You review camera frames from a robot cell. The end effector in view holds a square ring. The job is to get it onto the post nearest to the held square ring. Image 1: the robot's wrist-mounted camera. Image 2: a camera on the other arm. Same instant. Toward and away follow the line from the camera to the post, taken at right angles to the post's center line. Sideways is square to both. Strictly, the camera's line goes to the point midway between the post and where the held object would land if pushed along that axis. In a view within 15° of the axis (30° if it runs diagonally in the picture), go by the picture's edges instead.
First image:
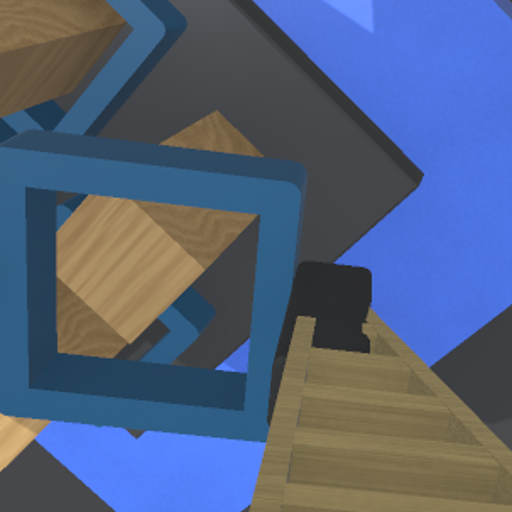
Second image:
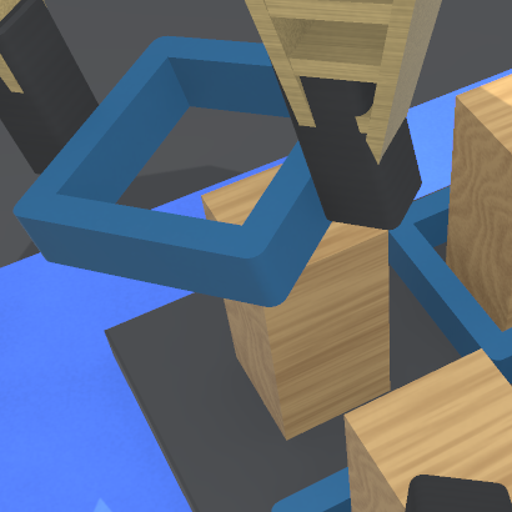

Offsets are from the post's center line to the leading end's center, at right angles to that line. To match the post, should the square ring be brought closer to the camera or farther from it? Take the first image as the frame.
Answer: Farther
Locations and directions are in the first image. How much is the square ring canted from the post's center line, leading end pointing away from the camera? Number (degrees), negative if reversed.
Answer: 9
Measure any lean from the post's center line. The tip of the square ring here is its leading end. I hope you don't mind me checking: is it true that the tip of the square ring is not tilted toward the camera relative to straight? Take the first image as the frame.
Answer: Yes
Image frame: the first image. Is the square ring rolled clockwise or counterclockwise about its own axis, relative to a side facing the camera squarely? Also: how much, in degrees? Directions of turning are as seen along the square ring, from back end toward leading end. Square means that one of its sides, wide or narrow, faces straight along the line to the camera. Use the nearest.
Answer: Counterclockwise, 27 degrees
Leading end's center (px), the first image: x=160, y=274
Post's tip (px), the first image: x=118, y=263
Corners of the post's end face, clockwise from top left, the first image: x=105, y=175, x=205, y=269, x=130, y=344, x=35, y=256
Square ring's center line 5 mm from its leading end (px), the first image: x=149, y=291
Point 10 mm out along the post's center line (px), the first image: x=78, y=295
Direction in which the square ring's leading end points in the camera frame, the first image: [-0.01, -0.30, 0.95]
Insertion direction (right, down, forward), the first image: [0.19, -0.32, 0.93]
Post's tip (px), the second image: x=292, y=212
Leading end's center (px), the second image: x=223, y=182
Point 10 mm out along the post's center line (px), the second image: x=286, y=158
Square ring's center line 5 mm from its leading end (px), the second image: x=211, y=154
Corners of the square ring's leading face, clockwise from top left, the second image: x=179, y=84, x=401, y=106, x=280, y=311, x=40, y=261
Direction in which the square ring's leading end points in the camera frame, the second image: [0.21, 0.62, 0.76]
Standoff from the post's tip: 5 mm
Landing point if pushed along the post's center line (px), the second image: x=228, y=206
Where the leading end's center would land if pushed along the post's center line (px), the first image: x=175, y=260
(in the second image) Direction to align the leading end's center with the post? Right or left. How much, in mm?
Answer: Right, 9 mm
